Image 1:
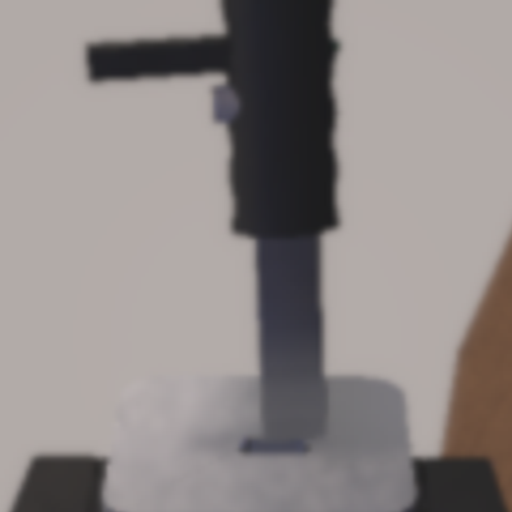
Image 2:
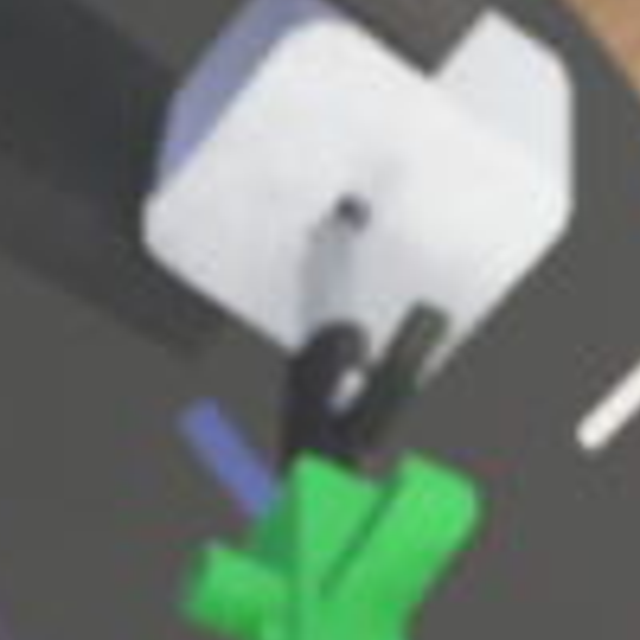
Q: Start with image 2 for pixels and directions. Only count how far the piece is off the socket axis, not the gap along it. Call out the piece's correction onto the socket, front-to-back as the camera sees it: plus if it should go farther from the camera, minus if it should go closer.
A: -1 mm

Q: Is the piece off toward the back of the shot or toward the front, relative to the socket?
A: Toward the back

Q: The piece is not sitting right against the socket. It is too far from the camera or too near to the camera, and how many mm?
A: Too far from the camera, by 1 mm.

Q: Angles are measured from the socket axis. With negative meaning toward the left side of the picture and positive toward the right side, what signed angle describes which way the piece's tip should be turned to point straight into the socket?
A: +3°
